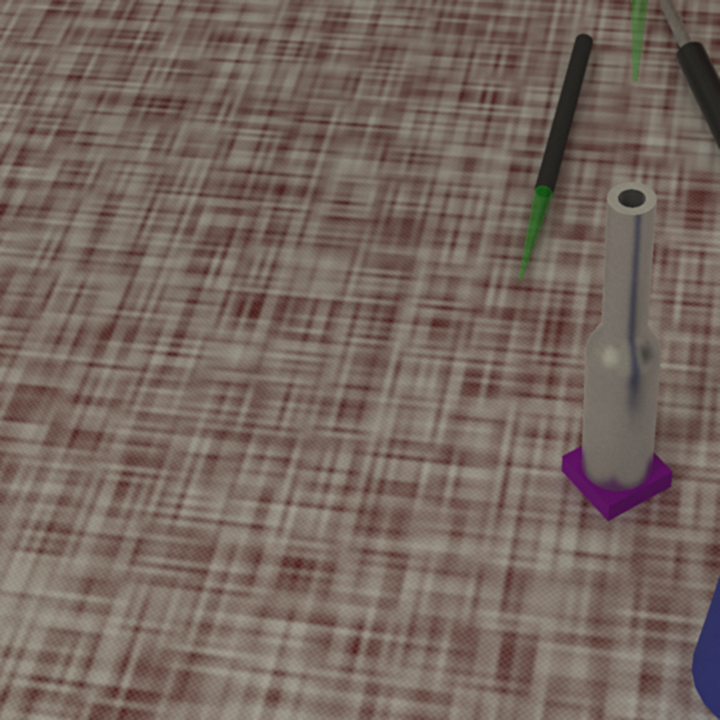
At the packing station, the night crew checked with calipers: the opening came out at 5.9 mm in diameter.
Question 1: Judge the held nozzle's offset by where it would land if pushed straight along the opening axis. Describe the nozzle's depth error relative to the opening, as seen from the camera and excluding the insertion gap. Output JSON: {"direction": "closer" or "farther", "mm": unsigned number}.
{"direction": "closer", "mm": 1.1}
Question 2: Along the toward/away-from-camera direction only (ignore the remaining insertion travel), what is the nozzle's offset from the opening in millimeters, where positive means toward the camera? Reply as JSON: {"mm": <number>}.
{"mm": 1.1}
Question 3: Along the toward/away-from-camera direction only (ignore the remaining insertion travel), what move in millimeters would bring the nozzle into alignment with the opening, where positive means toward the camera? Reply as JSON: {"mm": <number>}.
{"mm": -1.1}
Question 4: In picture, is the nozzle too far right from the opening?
No
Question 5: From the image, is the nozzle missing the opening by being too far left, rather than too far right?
Yes
